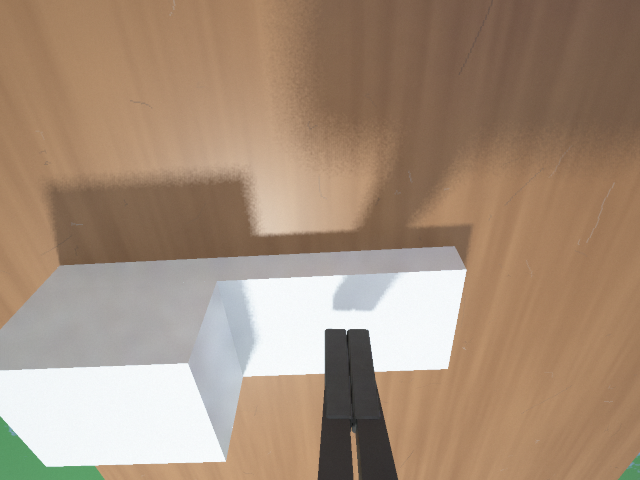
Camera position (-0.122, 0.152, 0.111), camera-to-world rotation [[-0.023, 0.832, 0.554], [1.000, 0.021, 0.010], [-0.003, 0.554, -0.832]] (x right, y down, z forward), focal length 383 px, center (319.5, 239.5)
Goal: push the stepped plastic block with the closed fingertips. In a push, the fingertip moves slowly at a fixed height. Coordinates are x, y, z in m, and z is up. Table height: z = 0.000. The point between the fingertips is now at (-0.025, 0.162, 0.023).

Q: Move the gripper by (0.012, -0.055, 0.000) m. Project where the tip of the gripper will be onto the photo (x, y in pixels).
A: (187, 357)

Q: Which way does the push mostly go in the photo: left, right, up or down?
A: left

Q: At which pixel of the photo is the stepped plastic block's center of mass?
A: (198, 346)

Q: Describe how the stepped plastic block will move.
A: It slides along with almost no turn.
